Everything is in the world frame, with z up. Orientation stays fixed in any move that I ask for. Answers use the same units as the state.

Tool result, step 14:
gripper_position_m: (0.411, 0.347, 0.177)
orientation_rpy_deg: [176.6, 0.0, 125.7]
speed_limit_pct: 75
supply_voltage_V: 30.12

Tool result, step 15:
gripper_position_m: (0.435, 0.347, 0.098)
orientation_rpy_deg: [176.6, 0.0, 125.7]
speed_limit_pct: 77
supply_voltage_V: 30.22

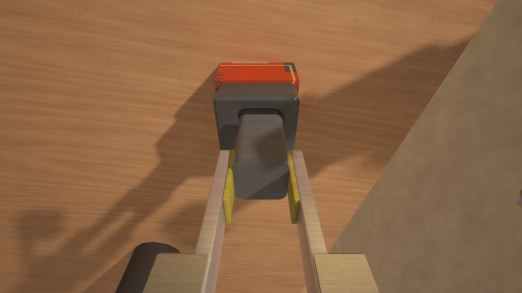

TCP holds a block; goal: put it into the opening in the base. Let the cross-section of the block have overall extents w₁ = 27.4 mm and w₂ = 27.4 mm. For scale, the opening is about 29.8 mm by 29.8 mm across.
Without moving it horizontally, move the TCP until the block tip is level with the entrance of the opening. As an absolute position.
(0.435, 0.347, 0.089)
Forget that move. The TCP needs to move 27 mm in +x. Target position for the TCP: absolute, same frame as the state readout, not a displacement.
(0.462, 0.347, 0.098)
